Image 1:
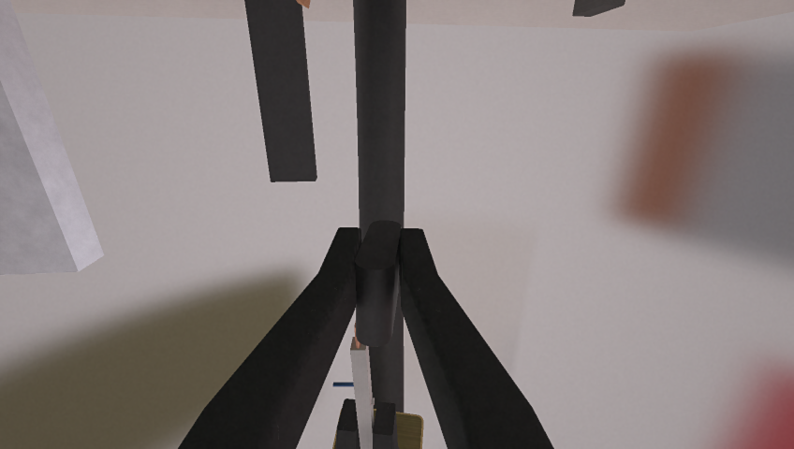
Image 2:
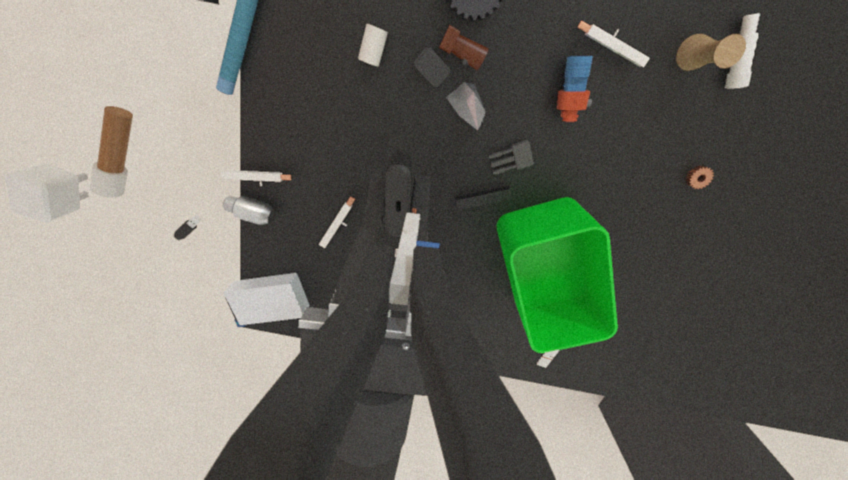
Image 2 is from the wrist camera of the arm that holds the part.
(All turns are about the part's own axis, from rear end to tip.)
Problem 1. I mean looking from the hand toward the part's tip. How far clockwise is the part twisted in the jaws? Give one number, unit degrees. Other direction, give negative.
3
